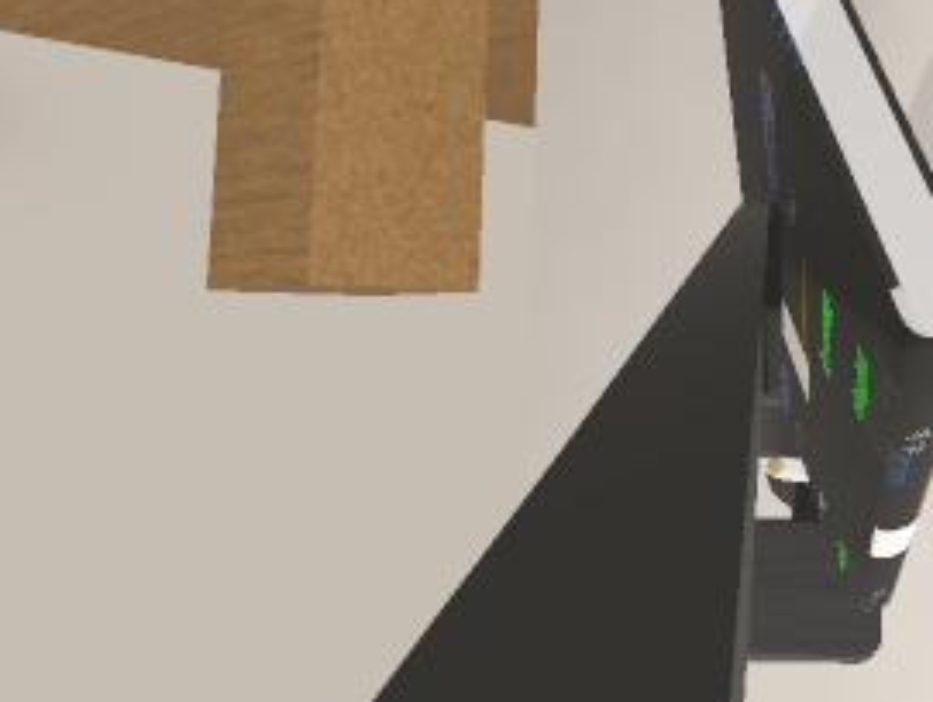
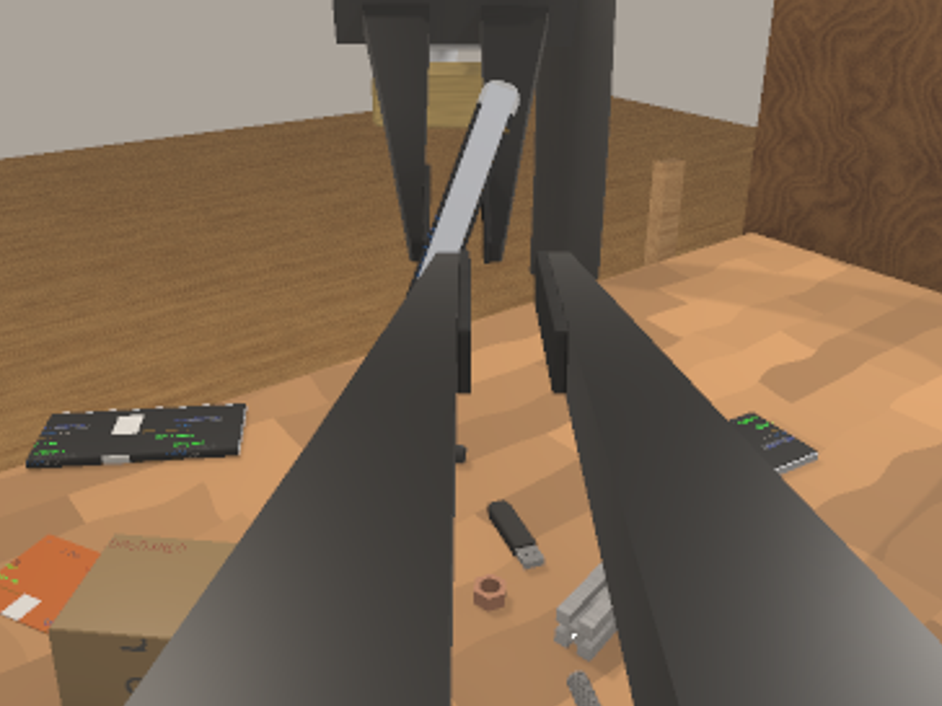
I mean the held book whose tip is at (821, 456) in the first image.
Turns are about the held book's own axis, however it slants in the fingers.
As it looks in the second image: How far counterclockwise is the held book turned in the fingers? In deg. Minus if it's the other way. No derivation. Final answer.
-19.7

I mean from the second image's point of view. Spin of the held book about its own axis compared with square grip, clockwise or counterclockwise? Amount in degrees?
19.7° clockwise

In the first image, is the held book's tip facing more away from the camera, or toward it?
Away

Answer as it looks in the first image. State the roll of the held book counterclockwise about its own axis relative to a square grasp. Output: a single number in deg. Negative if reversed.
19.7

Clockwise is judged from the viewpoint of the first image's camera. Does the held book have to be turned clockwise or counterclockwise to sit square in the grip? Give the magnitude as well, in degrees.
19.7° clockwise
